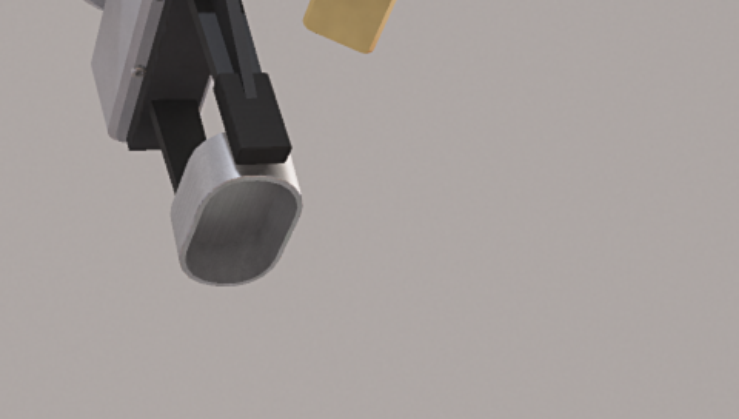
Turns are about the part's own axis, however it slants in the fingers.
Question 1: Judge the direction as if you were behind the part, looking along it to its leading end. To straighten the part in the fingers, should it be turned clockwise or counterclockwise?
clockwise

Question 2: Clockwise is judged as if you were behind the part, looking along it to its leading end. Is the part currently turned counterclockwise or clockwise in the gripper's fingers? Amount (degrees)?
counterclockwise, 5 deg

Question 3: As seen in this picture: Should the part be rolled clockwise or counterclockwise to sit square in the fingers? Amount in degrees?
counterclockwise, 5 deg

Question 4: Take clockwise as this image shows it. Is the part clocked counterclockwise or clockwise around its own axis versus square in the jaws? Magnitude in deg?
clockwise, 5 deg
